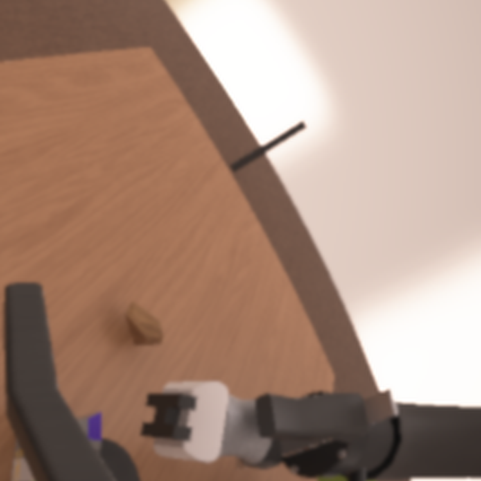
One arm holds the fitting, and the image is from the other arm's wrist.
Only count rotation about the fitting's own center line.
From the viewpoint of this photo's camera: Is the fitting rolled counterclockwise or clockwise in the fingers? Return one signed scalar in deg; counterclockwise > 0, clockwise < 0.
-18
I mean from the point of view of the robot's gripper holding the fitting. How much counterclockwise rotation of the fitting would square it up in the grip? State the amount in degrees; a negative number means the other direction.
-18
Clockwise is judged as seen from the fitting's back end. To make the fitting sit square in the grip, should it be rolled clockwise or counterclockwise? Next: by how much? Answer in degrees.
Clockwise, 18°
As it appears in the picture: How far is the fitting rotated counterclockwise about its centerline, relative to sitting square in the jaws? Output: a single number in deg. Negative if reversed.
-18
